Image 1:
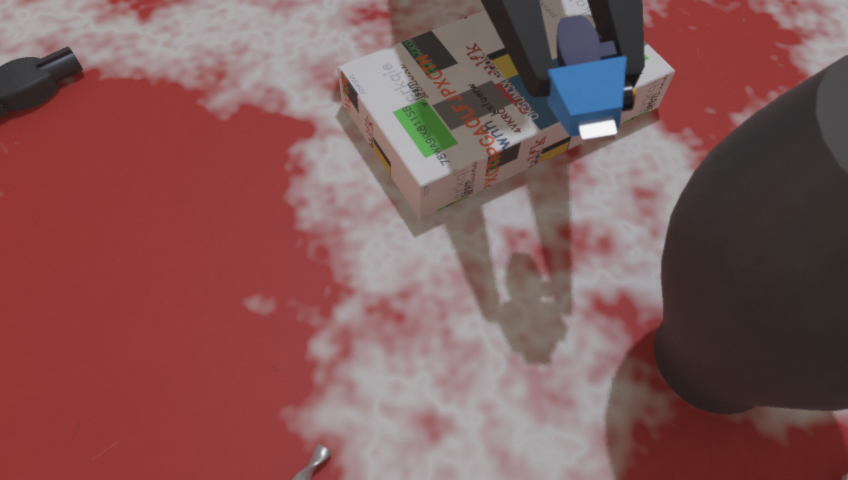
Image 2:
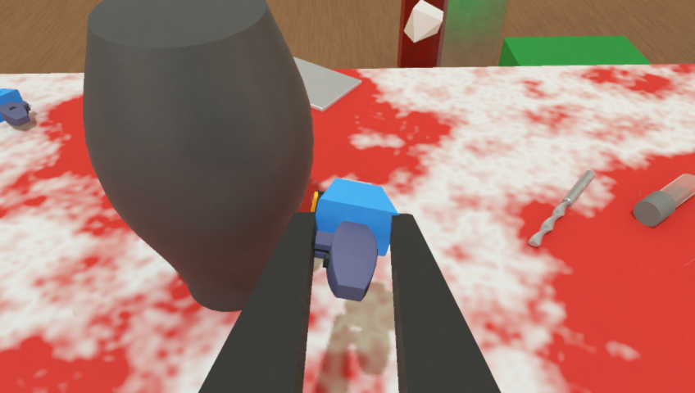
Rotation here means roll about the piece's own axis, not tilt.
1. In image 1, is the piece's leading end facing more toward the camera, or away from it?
Toward
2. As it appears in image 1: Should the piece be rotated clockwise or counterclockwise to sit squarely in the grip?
Clockwise
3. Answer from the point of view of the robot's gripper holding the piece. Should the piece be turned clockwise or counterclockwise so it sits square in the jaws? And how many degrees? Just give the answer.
11 degrees counterclockwise
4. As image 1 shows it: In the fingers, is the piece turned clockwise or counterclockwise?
Counterclockwise
